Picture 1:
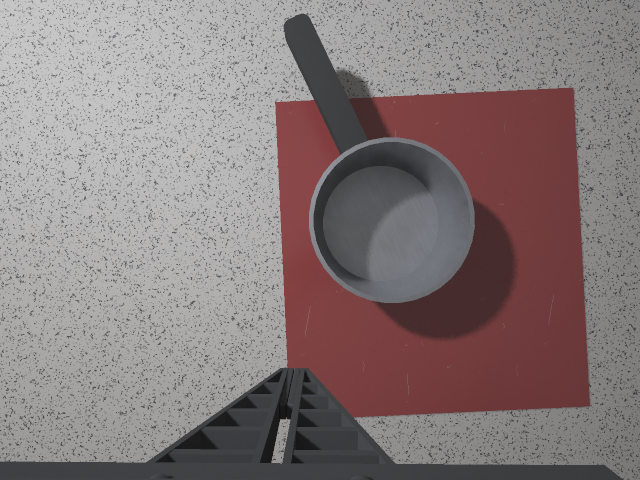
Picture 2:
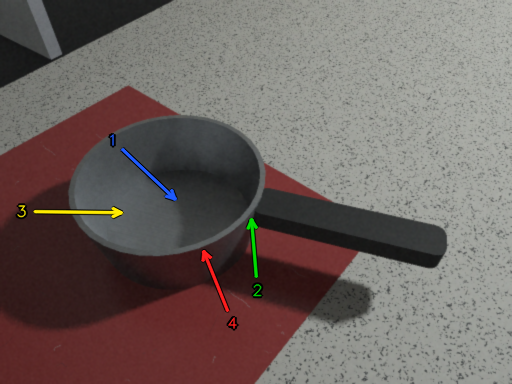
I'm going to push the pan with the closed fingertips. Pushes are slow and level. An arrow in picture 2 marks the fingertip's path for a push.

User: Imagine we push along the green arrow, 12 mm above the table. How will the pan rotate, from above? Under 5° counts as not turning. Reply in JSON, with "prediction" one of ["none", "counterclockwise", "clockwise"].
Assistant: {"prediction": "counterclockwise"}
